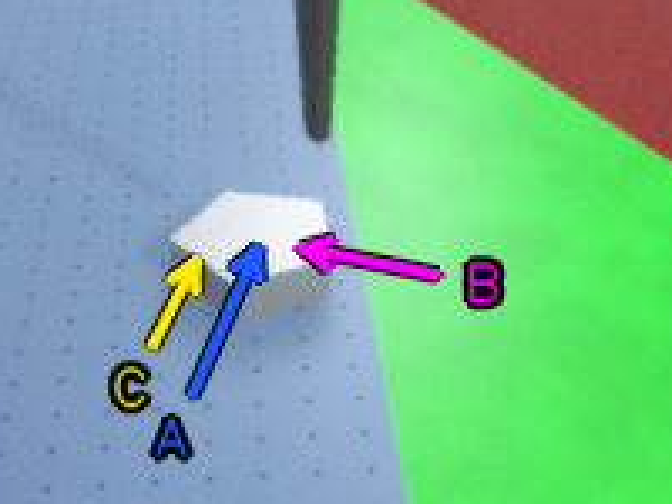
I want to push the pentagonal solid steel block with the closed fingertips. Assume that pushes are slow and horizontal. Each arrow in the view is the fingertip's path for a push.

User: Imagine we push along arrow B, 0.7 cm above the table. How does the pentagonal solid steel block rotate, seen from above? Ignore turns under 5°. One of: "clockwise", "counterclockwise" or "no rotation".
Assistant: counterclockwise
